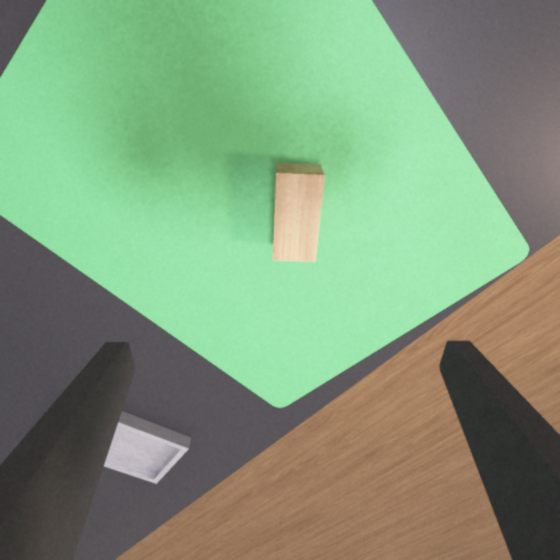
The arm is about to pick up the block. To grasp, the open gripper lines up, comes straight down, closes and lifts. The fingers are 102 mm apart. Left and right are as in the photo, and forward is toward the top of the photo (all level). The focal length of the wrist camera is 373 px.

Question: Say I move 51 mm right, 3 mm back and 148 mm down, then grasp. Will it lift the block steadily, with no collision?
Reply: No

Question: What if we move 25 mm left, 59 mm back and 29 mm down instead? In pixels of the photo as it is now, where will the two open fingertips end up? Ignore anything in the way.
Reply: [125, 403] and [338, 402]

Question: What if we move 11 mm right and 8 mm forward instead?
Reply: [161, 336] and [482, 335]
